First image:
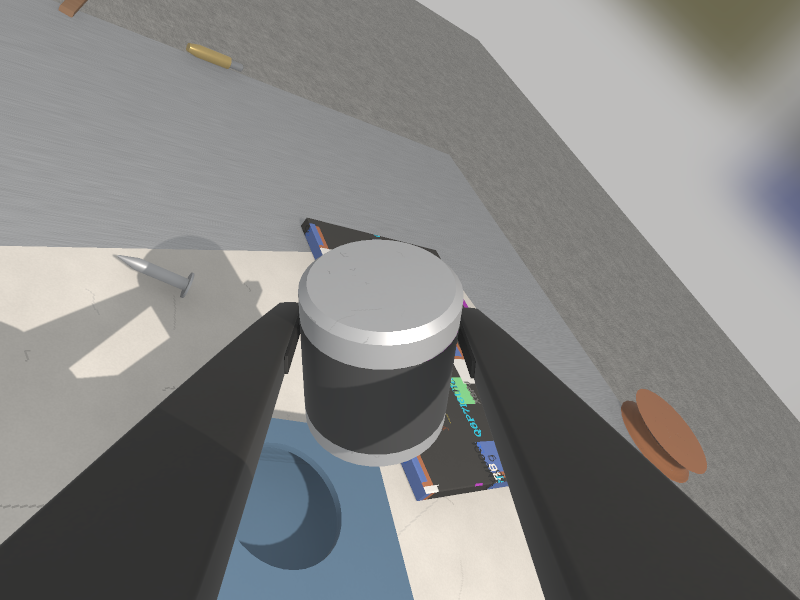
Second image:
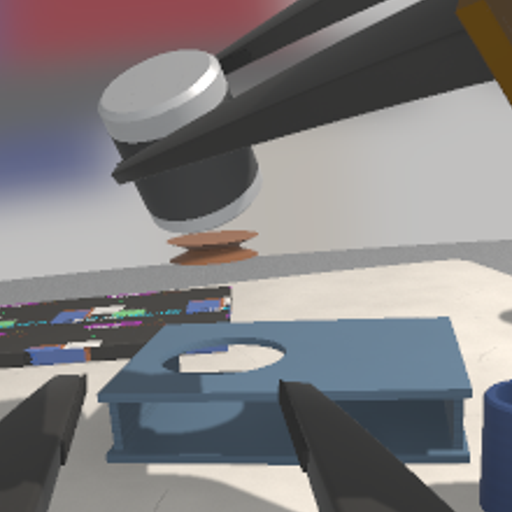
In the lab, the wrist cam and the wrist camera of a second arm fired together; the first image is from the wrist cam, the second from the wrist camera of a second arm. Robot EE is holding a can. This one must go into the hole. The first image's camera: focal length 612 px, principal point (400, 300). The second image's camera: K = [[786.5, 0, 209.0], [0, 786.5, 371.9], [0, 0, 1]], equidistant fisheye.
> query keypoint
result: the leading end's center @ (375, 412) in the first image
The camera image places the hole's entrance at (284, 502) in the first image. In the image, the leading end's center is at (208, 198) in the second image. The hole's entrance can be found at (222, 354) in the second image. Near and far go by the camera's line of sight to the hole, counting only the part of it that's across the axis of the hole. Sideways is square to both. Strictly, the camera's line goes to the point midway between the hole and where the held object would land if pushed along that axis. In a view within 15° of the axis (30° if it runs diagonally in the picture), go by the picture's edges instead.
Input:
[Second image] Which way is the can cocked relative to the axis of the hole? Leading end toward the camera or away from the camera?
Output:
away
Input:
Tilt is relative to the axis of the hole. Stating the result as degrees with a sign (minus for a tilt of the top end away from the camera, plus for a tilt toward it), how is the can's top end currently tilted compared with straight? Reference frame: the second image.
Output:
+29°
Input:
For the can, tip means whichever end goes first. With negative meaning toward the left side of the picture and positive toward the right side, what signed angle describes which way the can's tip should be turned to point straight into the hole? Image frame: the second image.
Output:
-15°
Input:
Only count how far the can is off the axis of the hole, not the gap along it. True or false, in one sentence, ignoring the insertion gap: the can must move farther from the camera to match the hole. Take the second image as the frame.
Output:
True, it must move farther from the camera.
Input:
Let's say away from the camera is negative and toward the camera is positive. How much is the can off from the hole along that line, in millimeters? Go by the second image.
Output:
+2 mm
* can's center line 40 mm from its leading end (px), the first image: (380, 303)
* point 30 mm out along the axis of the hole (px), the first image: (333, 456)
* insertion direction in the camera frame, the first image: [-0.59, 0.63, 0.50]
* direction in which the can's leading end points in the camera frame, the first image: [-0.06, 0.77, 0.63]
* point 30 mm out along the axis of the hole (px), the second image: (215, 269)
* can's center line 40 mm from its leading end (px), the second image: (163, 97)
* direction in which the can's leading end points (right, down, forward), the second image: [0.33, 0.63, 0.70]
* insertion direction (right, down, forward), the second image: [0.09, 0.95, 0.30]
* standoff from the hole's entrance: 54 mm
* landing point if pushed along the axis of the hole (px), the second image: (221, 356)
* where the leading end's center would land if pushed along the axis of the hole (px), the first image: (280, 502)
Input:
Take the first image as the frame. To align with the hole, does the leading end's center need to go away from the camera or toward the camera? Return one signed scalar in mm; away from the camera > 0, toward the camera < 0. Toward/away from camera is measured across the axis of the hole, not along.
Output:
1
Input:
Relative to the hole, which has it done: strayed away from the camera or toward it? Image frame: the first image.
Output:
toward
